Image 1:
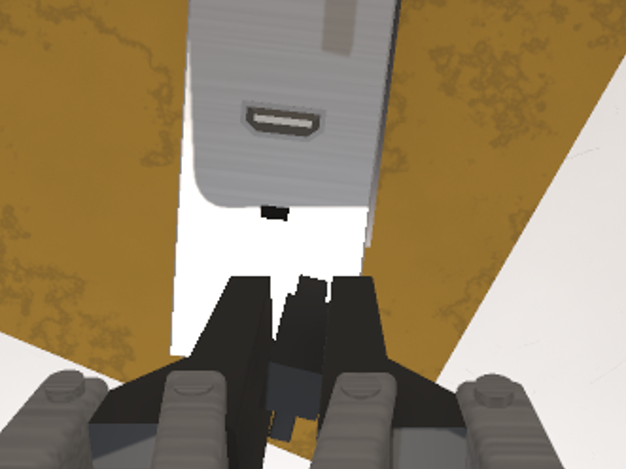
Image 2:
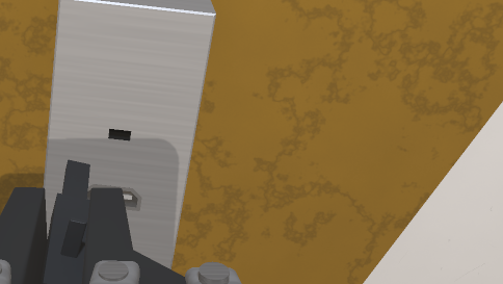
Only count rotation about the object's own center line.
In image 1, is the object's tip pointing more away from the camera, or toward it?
Away

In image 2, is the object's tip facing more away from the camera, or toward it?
Away

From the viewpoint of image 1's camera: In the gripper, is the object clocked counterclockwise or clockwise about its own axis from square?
Clockwise
